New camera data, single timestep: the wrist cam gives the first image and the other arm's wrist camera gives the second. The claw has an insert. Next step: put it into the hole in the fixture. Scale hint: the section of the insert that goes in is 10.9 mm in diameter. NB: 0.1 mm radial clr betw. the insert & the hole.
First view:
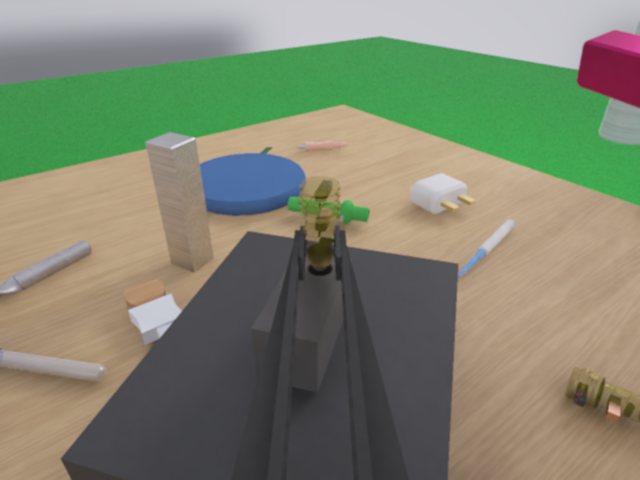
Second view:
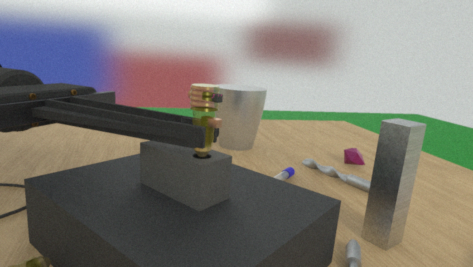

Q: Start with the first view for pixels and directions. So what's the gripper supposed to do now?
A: It's lined up and straight, so guide it straight in.
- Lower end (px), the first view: (320, 268)
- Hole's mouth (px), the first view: (320, 268)
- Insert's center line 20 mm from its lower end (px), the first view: (320, 231)
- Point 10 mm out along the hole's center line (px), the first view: (320, 250)
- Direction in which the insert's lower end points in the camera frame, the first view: [0.00, 0.85, 0.53]
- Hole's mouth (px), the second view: (201, 155)
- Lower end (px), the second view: (201, 155)
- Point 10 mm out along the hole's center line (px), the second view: (202, 140)
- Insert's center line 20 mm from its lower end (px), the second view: (203, 123)
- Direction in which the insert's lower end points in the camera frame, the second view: [-0.07, 0.97, 0.23]
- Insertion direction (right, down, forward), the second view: [-0.07, 0.97, 0.23]
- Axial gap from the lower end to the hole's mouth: 0.0002 m
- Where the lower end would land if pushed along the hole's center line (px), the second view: (201, 155)
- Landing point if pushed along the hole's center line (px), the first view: (320, 268)
